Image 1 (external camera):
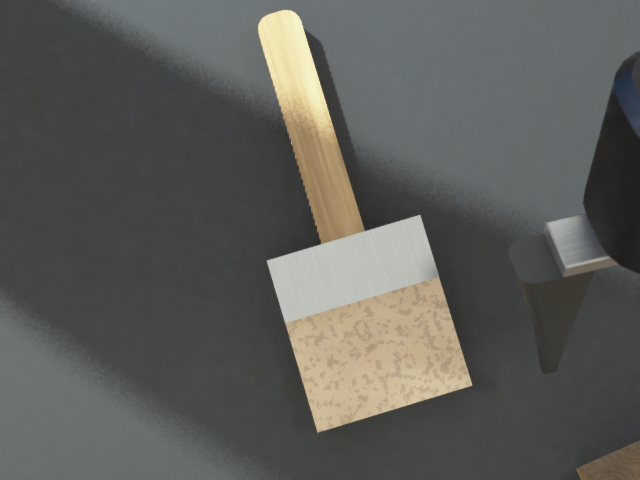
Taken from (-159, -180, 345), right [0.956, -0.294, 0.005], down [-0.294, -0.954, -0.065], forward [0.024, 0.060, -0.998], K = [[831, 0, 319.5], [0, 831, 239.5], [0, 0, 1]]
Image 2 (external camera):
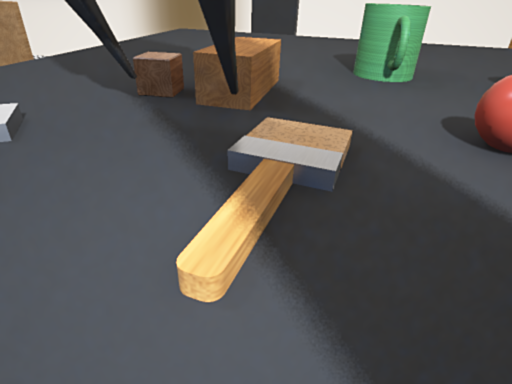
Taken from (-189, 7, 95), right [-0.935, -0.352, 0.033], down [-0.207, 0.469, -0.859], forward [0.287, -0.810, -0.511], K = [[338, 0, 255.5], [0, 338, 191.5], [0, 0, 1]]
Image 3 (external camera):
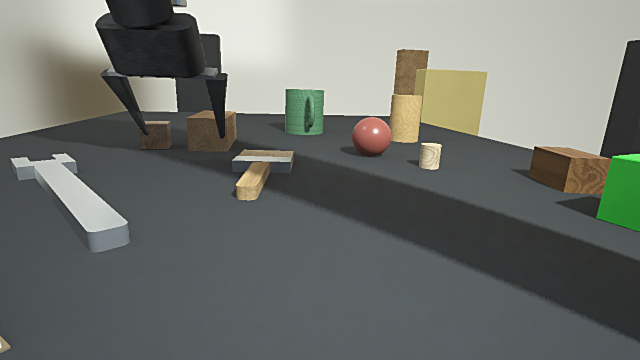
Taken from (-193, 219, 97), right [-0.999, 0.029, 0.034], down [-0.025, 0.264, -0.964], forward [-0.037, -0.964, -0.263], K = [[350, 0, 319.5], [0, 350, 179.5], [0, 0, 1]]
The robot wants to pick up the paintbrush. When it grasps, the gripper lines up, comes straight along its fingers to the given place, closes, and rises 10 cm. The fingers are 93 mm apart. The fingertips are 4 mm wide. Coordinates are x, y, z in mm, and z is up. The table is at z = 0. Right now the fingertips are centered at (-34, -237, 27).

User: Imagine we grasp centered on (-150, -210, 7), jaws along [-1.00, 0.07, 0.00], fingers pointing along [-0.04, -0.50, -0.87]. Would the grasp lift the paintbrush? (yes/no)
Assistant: yes
